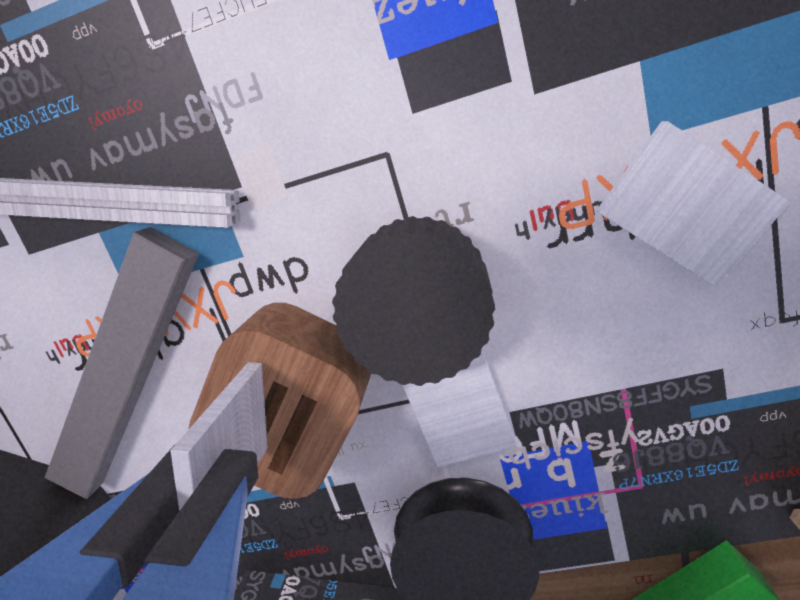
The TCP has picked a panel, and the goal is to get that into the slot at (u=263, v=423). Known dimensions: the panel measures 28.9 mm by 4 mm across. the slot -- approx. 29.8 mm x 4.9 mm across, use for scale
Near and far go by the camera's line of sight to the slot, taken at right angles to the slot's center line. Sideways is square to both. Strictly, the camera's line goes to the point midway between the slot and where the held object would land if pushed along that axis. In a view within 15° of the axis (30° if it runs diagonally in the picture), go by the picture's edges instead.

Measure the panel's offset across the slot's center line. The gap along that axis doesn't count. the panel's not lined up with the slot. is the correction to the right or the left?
to the right

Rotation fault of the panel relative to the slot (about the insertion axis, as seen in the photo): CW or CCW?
CCW

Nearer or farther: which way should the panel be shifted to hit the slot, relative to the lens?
Farther

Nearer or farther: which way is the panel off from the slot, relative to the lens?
Nearer

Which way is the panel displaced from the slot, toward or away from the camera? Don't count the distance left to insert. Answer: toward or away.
toward
